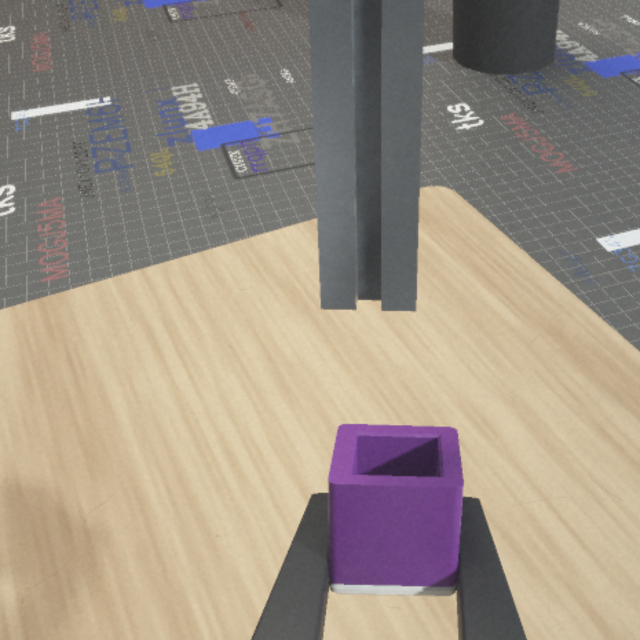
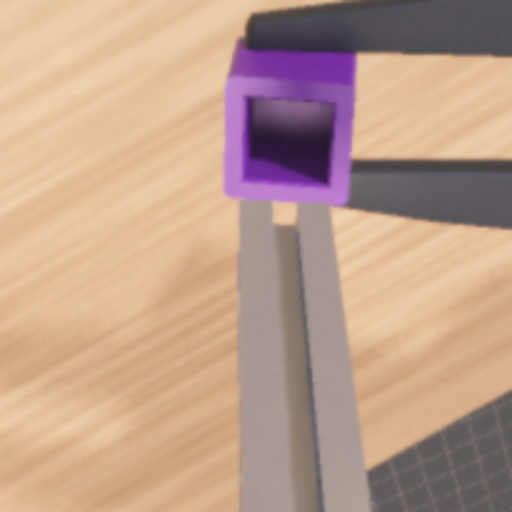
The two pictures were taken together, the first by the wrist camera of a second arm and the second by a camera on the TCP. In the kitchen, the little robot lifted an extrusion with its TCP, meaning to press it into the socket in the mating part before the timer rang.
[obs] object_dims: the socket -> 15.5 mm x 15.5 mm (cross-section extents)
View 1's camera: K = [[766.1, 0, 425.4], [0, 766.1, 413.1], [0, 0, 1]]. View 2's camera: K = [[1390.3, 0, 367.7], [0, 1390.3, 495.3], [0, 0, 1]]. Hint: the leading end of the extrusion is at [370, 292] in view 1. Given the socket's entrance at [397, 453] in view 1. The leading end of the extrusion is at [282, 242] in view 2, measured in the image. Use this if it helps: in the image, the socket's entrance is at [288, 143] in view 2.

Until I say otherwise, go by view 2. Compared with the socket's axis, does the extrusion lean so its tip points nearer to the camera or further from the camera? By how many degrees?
0 deg
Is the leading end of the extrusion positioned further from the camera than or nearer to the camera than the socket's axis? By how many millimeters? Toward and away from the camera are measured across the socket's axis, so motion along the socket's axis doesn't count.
further, 5.0 mm
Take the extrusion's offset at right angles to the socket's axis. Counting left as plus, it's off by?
-1.2 mm
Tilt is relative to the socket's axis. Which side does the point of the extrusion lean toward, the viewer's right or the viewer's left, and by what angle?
The viewer's left, 5°
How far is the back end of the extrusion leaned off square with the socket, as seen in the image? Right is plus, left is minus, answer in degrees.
5°
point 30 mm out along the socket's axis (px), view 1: [401, 294]
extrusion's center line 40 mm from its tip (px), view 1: [369, 22]
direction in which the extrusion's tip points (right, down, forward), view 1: [-0.03, 0.86, 0.50]
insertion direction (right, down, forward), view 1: [-0.04, 0.90, 0.43]
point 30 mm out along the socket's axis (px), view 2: [279, 212]
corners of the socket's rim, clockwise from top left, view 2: [246, 98], [333, 105], [327, 185], [244, 179]
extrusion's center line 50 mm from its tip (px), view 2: [293, 407]
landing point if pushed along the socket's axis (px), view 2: [291, 169]
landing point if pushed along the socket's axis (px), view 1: [368, 454]
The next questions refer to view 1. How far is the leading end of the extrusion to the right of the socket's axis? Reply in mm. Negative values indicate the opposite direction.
-5.1
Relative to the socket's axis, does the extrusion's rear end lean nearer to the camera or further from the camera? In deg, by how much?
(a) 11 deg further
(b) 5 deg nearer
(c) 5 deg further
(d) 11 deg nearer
b
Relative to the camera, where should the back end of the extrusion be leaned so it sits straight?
Away from the camera
